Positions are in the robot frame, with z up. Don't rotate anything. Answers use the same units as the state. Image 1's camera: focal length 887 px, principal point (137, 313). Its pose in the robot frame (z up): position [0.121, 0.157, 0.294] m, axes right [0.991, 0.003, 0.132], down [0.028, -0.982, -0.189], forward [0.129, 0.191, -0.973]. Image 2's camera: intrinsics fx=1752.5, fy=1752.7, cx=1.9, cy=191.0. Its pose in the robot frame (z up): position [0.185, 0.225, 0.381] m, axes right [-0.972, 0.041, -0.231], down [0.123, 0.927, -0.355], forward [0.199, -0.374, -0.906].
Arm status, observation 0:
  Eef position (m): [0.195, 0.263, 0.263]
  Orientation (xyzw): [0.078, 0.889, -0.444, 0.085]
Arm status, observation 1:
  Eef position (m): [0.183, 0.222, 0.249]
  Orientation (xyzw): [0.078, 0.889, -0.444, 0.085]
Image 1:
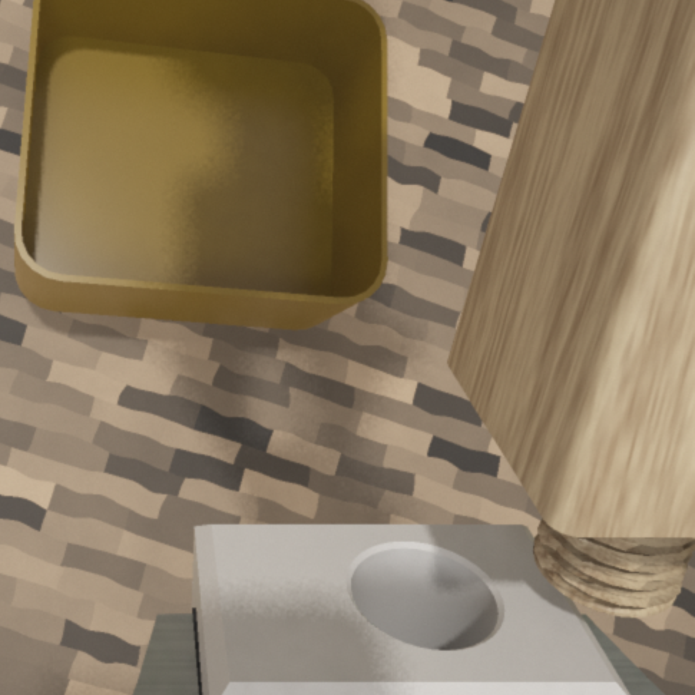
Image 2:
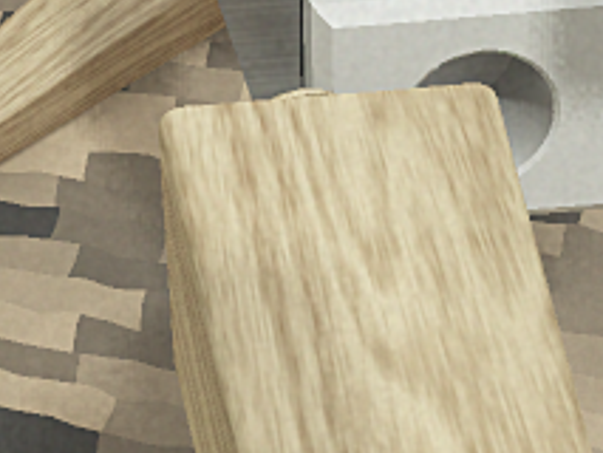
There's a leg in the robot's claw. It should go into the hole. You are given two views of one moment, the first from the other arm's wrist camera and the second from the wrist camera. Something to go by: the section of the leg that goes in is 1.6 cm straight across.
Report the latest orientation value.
[0.078, 0.889, -0.444, 0.085]
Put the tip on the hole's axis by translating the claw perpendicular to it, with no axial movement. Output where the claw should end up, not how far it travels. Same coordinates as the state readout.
[0.163, 0.222, 0.246]
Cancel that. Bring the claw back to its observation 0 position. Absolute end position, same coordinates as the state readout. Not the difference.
[0.195, 0.263, 0.263]
